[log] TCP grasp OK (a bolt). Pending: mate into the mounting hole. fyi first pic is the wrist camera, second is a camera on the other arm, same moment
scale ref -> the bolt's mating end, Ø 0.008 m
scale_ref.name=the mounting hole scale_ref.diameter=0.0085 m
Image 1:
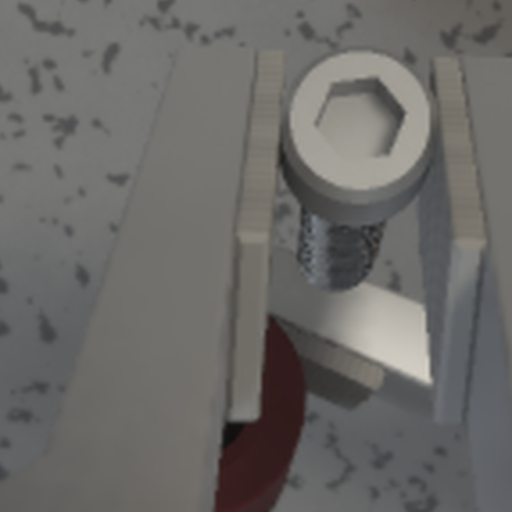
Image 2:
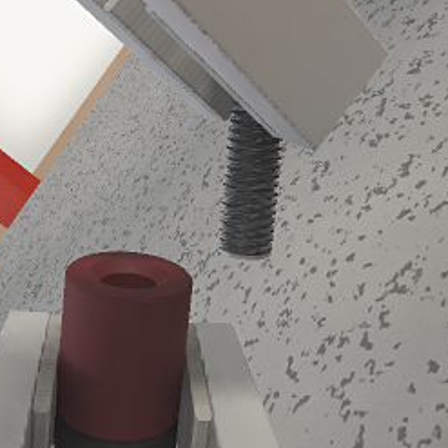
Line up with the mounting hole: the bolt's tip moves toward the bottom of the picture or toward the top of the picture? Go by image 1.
Down

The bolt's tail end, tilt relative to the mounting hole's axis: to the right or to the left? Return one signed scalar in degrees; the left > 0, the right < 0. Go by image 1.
2

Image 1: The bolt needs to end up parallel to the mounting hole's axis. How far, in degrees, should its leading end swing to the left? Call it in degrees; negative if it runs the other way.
2
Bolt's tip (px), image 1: [337, 250]
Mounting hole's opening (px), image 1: [205, 401]
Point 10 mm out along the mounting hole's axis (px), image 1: [205, 379]
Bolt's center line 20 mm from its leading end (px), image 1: [349, 183]
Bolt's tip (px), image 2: [243, 251]
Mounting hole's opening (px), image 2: [129, 272]
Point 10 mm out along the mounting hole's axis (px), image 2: [135, 208]
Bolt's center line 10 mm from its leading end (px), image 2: [250, 182]
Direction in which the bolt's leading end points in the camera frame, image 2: [-0.08, 0.99, 0.14]
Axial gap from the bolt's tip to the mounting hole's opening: 6.8 mm
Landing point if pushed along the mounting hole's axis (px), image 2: [238, 297]
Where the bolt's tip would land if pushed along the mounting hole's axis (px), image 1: [331, 269]

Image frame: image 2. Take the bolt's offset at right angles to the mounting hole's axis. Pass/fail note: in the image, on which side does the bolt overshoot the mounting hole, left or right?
Right

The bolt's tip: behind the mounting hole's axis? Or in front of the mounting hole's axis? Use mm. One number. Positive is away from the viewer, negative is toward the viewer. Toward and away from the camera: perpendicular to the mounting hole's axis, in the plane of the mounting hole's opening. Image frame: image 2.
-4.4
